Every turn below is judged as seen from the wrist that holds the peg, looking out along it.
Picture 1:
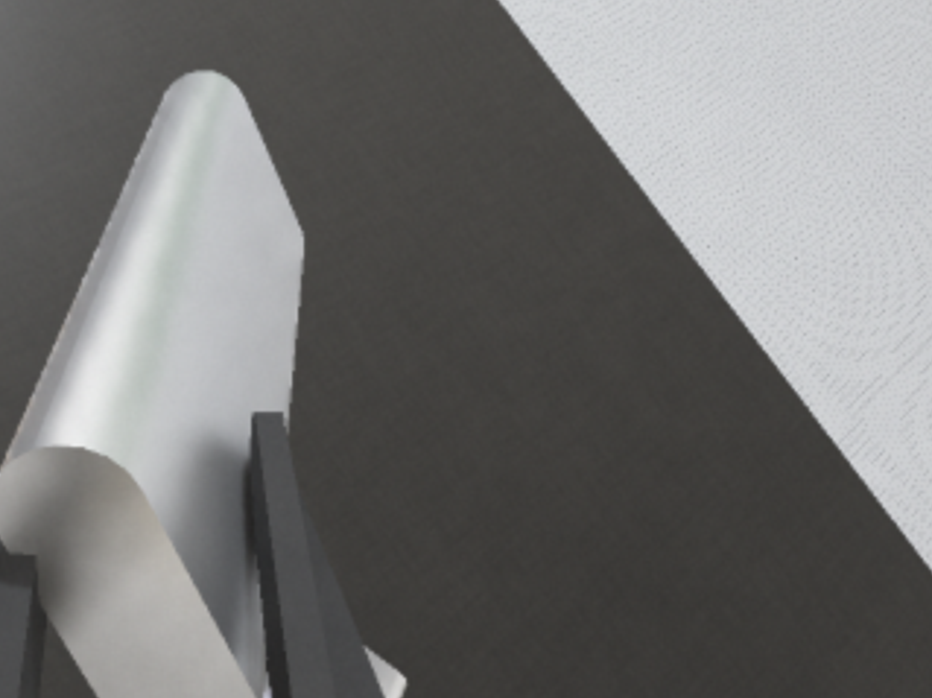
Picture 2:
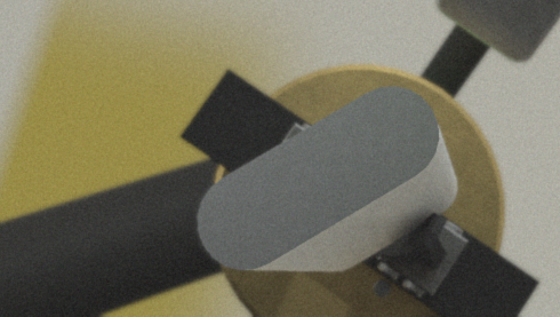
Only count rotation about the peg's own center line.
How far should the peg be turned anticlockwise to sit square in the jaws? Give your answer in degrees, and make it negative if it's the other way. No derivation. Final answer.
-25

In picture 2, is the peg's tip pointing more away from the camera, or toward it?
Toward
